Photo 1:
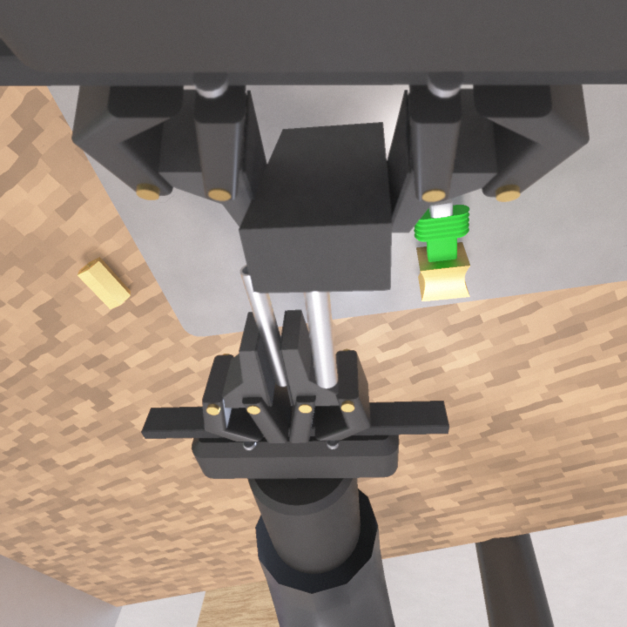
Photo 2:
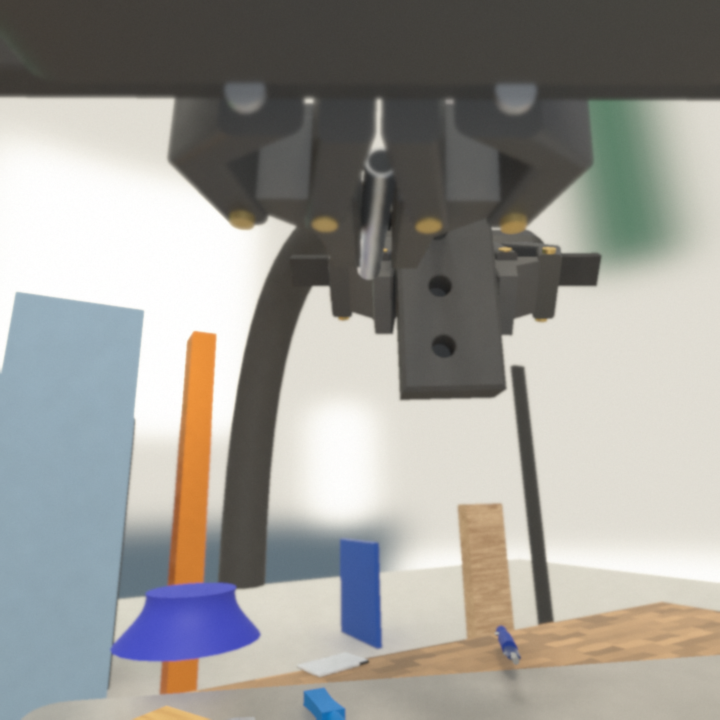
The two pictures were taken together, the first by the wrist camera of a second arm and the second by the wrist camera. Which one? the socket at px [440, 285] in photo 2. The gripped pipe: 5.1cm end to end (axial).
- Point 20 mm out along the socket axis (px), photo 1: [326, 288]
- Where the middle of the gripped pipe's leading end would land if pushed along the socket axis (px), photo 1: [242, 235]
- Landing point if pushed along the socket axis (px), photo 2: [369, 284]
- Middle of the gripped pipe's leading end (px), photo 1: [250, 269]
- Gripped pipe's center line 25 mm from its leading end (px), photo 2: [373, 227]
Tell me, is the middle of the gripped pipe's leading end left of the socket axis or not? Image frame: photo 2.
Yes
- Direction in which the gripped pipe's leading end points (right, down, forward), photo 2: [-0.03, 0.22, 0.98]
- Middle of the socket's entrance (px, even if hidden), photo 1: [320, 230]
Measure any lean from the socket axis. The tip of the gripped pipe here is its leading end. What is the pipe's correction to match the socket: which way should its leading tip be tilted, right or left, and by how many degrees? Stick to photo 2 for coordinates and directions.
Right, 3.1 degrees
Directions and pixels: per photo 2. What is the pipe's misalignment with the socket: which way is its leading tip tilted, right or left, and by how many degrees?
Left, 3.1 degrees
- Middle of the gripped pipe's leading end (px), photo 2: [369, 269]
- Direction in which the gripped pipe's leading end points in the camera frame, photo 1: [-0.15, -0.74, -0.65]
